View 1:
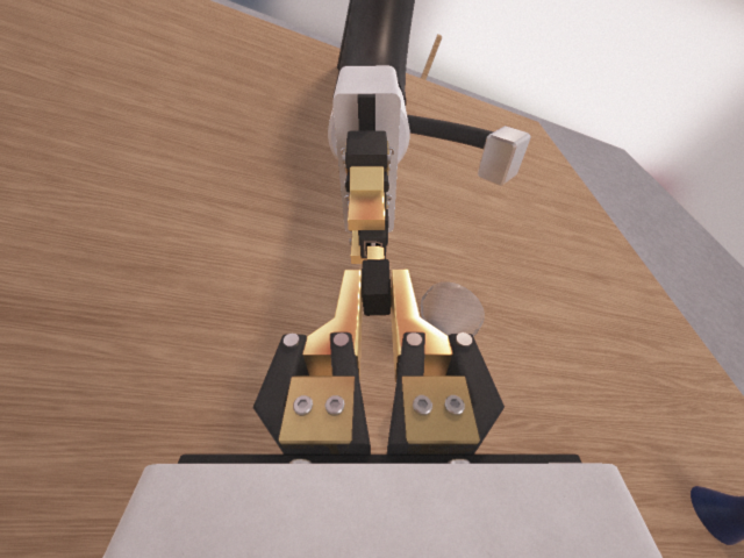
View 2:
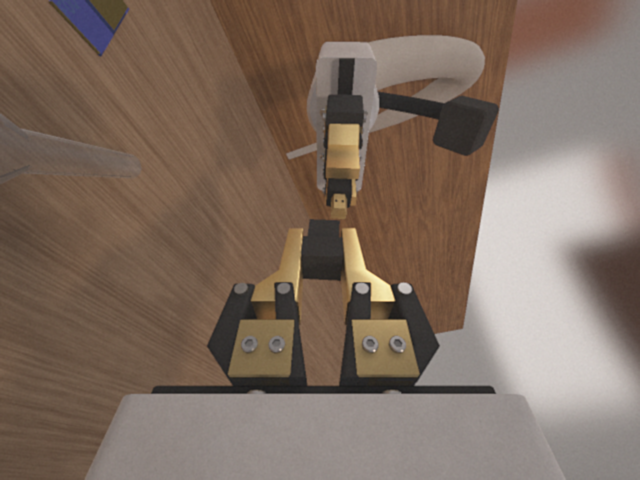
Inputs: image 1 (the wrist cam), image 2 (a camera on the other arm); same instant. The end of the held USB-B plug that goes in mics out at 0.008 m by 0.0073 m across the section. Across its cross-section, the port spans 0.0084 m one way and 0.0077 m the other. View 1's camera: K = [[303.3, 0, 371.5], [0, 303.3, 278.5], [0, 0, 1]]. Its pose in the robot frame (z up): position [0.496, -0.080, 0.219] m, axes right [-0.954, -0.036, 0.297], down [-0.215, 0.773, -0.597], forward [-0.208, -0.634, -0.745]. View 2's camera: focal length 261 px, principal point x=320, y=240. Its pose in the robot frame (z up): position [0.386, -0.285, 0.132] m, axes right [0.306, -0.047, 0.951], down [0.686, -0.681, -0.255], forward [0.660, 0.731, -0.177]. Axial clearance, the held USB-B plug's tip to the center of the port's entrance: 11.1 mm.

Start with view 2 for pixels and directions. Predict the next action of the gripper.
Turn the held USB-B plug 3° clockwise, as seen from its rear end. Shift the held USB-B plug 0.007 m to the left and 0.001 m further from the camera. Then push it straight in.
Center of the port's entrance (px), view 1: x=373, y=248
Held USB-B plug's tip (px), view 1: x=375, y=252
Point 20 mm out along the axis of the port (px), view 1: x=373, y=275
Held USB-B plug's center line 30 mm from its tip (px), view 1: x=376, y=300
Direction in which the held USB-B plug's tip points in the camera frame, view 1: [0.00, -0.70, 0.72]
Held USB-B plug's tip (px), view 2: x=338, y=213
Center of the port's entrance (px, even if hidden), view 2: x=324, y=229
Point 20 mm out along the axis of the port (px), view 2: x=326, y=204
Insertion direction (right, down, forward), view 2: [-0.06, 0.71, -0.70]
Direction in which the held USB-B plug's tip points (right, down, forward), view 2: [-0.06, 0.71, -0.70]
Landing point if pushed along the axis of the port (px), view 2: x=338, y=228
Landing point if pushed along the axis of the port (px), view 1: x=375, y=238
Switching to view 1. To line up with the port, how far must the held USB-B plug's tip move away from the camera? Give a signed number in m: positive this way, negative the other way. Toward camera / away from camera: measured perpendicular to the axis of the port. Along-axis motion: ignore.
+0.007
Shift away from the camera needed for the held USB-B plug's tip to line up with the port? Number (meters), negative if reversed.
+0.007
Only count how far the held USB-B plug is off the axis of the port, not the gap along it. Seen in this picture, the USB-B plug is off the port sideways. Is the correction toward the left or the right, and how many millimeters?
Toward the left, 1 mm
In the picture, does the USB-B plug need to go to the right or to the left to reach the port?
It needs to go to the left.
